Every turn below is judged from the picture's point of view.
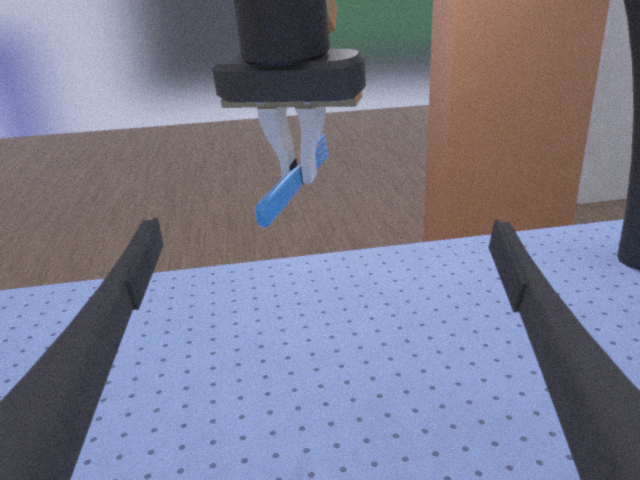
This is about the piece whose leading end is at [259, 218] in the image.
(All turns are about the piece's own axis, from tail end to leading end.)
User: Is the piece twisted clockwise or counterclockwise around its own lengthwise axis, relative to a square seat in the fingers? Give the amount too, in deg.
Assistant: Counterclockwise, 7°
